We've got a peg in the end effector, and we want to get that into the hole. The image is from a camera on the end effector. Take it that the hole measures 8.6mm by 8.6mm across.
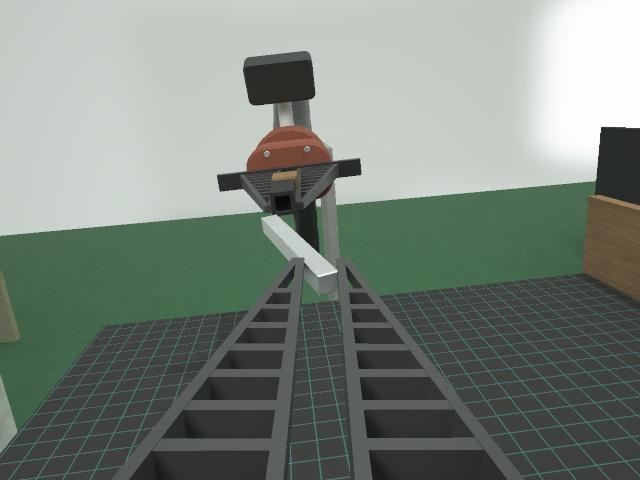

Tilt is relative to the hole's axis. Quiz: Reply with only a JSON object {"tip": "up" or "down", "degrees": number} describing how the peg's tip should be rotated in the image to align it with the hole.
{"tip": "down", "degrees": 2.1}

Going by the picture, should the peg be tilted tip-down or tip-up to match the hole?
tip-down

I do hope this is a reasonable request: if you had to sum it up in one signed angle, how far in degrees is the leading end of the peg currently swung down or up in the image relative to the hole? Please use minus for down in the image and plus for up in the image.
+2.1°

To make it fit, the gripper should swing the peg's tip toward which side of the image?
Right

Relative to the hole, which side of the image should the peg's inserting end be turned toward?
Right

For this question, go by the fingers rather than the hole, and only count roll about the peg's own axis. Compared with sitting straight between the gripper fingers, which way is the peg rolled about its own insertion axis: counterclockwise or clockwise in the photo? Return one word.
counterclockwise

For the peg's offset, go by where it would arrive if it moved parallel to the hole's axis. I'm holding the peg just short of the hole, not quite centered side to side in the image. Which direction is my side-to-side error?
Leftward.

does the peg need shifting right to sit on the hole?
yes

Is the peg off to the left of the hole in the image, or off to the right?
It's off to the left.

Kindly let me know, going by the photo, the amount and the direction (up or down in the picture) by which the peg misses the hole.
Down, 6 mm
